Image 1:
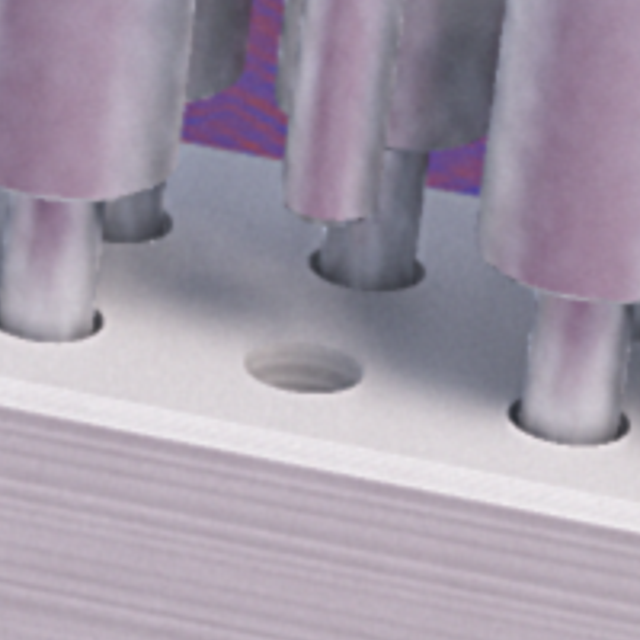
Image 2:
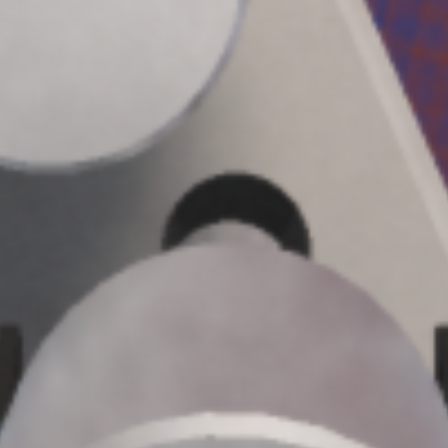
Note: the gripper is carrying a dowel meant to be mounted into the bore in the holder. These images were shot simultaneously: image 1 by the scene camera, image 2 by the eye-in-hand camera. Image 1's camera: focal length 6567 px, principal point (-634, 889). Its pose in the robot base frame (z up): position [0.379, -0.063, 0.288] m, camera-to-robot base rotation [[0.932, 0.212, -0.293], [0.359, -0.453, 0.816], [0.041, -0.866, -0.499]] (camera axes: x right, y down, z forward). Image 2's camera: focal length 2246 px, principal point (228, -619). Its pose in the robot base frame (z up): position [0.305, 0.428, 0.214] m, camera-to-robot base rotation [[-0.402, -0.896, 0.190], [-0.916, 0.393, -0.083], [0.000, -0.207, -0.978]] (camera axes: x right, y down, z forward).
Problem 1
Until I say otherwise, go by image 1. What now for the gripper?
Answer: It's lined up and straight, so slide it straight in.
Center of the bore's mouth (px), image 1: (303, 367)
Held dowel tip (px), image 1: (327, 212)
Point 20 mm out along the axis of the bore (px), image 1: (330, 149)
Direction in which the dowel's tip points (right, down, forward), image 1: [-0.04, 0.87, 0.50]
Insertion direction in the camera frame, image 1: [-0.04, 0.87, 0.50]
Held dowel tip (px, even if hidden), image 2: (229, 289)
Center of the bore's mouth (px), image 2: (236, 251)
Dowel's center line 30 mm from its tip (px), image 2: (228, 405)
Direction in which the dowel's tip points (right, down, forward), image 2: [0.00, 0.21, 0.98]
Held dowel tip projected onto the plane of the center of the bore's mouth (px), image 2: (229, 249)
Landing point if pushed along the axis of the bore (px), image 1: (308, 366)
